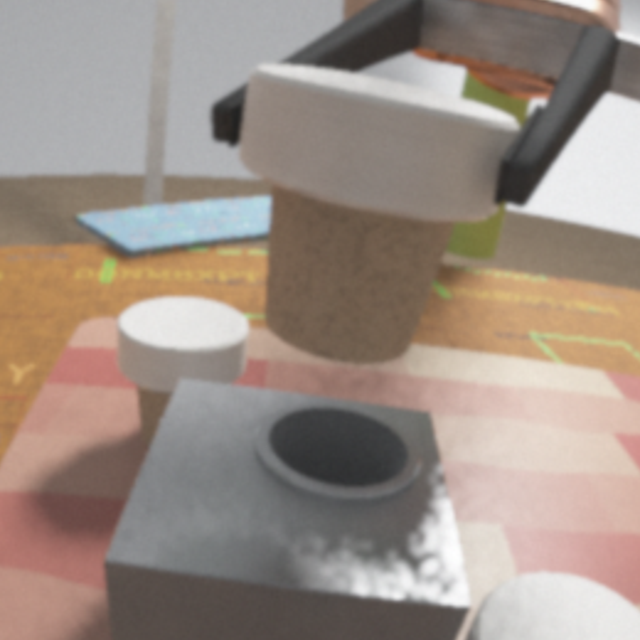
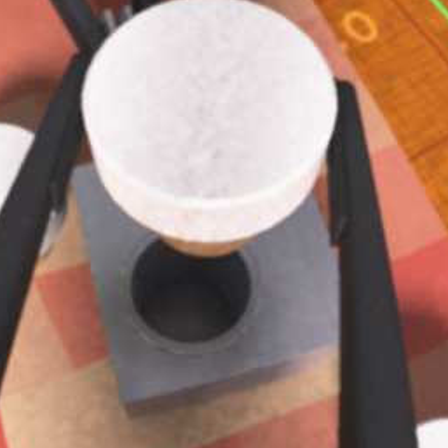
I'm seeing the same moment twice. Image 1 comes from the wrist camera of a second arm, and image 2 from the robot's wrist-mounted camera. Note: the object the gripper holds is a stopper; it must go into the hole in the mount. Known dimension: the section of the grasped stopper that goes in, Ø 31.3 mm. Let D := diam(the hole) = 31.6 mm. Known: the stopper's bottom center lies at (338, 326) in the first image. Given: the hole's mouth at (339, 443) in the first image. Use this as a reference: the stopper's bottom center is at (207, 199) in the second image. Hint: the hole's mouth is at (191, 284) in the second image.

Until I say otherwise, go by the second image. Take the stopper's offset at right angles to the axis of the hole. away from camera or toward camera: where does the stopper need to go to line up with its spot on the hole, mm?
toward camera, 11.1 mm
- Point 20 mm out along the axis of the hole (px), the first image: (354, 363)
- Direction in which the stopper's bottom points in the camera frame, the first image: [-0.15, 0.78, 0.61]
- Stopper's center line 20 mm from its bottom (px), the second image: (208, 157)
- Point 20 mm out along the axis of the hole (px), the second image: (194, 261)
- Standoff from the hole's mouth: 31.8 mm
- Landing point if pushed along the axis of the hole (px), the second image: (199, 246)
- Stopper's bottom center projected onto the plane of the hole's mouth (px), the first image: (314, 466)
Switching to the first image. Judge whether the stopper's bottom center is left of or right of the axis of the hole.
Left
